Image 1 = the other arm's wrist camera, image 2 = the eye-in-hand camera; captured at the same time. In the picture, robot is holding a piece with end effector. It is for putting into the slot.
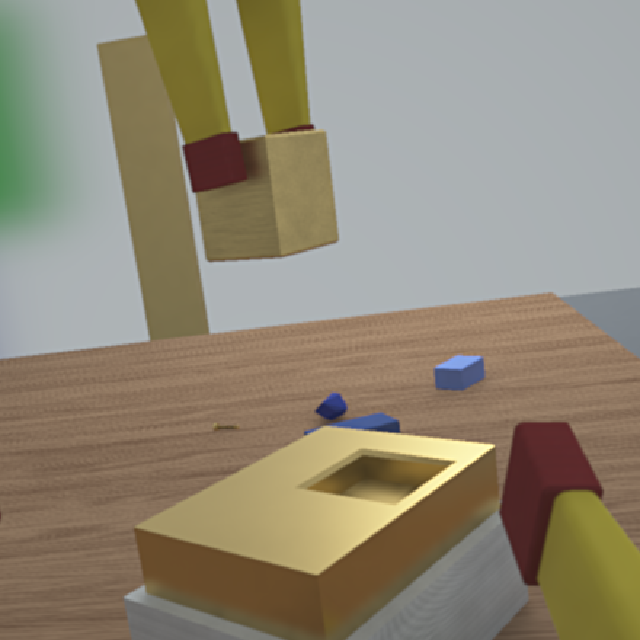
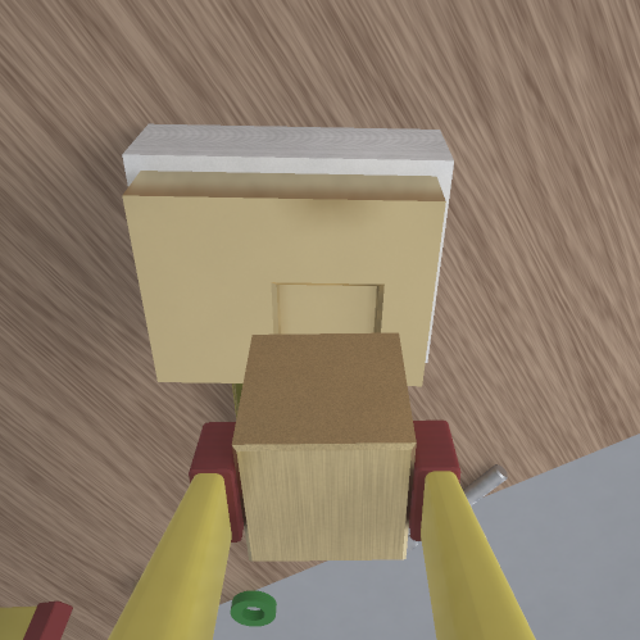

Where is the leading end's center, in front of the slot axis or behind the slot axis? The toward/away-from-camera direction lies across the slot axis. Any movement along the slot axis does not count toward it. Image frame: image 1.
behind
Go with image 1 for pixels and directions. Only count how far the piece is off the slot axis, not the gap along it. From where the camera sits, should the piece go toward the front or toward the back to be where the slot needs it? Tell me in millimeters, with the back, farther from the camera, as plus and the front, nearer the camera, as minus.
-23 mm
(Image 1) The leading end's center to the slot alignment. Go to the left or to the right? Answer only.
right
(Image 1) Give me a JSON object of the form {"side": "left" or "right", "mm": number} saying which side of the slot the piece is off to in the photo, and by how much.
{"side": "left", "mm": 28}
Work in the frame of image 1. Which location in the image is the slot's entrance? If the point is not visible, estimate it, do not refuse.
[376, 474]
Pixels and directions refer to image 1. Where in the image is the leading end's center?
[273, 252]
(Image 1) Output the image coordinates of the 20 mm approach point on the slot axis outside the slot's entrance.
[370, 424]
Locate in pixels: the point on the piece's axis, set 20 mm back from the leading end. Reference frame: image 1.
[265, 199]
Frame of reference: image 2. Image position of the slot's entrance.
[327, 331]
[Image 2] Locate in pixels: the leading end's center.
[326, 389]
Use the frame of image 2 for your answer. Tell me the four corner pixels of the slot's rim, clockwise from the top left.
[276, 286], [379, 288], [373, 371], [279, 370]
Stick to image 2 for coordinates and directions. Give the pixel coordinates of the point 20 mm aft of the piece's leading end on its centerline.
[326, 439]
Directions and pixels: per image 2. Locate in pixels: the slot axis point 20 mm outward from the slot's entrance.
[326, 359]
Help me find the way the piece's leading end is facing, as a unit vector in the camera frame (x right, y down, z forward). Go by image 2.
[0.00, -0.60, 0.80]
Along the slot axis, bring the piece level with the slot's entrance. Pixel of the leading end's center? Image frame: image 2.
[329, 250]
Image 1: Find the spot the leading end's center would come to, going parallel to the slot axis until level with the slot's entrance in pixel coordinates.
[302, 462]
